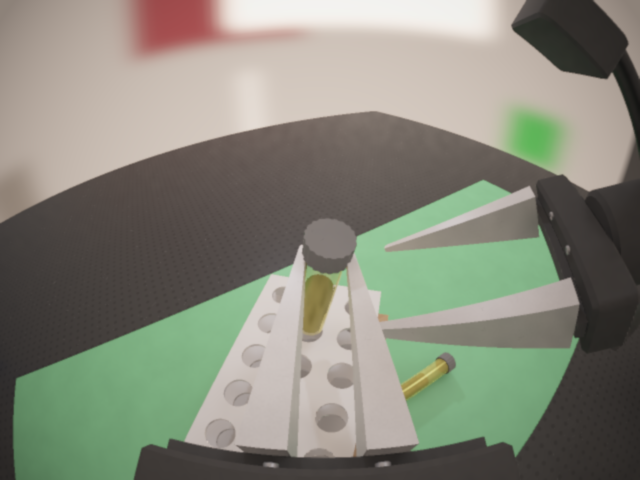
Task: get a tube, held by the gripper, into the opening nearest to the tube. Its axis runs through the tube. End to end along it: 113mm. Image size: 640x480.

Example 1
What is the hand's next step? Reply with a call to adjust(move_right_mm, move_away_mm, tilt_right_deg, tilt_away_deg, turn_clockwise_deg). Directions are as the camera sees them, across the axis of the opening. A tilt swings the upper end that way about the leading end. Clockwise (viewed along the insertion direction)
adjust(-1.5, 3.0, -7, 14, 0)
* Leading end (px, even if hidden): [310, 323]
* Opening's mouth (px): [309, 331]
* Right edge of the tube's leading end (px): [322, 323]
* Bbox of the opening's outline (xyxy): [295, 320, 322, 342]
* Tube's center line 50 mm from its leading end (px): [317, 295]
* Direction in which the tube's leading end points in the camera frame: [-0.13, 0.65, 0.75]
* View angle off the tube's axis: 25°
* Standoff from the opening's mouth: 0.0157 m
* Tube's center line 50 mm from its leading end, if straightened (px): [307, 283]
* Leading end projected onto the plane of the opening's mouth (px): [311, 333]
